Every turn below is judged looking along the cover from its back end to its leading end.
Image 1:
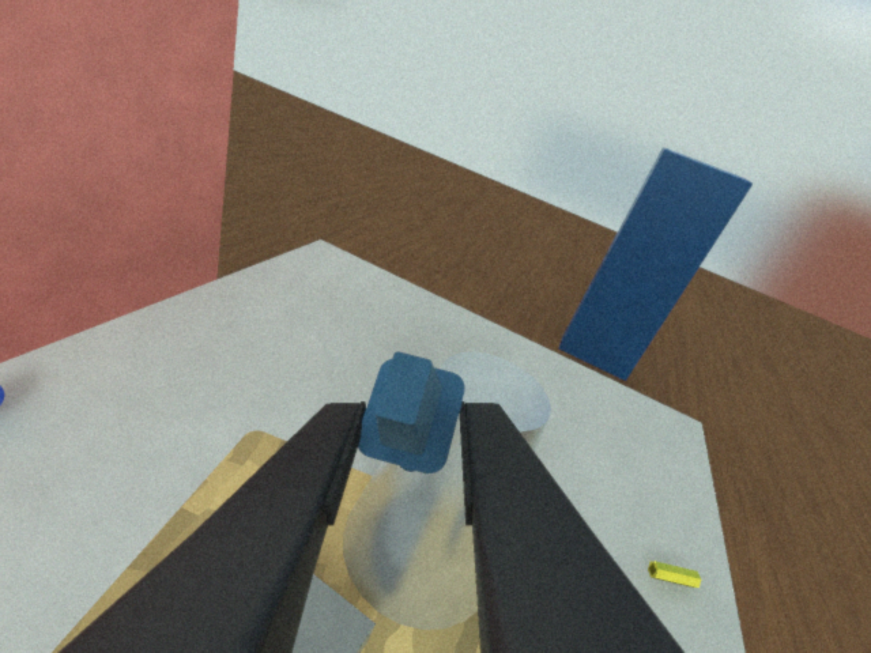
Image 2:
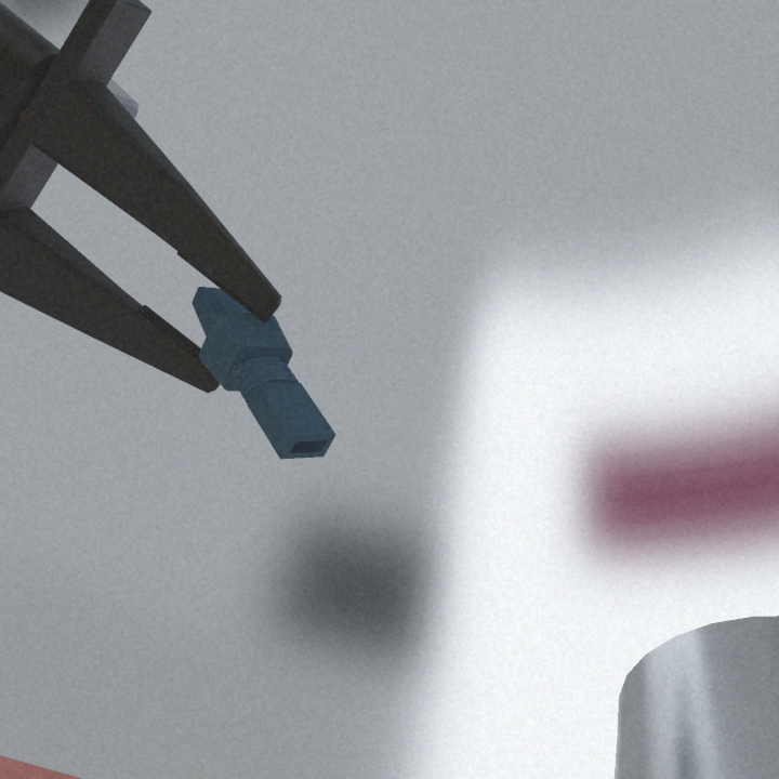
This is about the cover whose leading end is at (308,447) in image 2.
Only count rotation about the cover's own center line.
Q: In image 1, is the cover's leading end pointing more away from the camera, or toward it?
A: Away
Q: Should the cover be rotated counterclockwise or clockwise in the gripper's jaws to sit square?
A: Counterclockwise
